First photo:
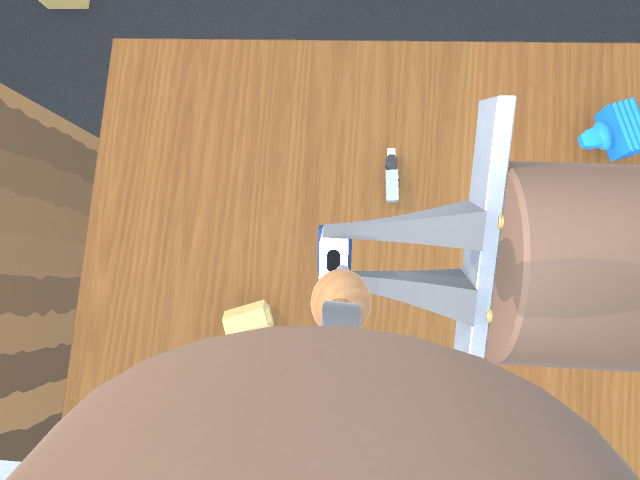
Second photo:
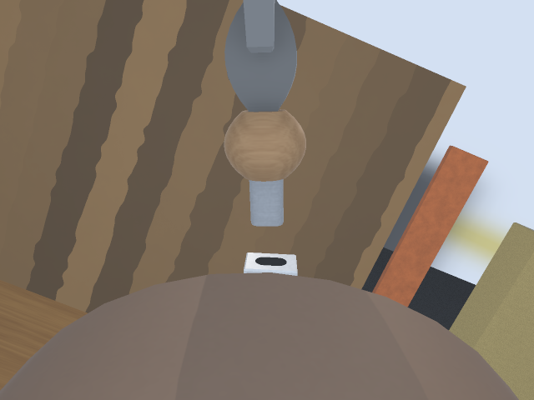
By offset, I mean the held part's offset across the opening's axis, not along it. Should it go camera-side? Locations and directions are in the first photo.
Yes.

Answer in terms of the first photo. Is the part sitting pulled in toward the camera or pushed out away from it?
Pushed out away from the camera, 1.3 mm.

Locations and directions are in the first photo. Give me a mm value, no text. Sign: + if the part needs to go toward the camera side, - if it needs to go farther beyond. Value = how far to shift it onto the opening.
1.3

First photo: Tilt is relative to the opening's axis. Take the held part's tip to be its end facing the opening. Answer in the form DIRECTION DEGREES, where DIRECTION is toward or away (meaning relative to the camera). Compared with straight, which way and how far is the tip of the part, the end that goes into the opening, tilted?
toward 4

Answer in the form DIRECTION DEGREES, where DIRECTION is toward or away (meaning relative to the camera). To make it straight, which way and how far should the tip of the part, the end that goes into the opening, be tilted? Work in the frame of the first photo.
away 4

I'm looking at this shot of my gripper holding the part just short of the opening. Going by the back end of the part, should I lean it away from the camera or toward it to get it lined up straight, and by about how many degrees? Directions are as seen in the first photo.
Toward the camera, 4°

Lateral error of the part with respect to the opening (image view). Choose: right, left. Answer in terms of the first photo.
Right

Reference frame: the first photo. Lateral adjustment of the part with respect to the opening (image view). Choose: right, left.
Left

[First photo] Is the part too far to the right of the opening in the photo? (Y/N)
Y
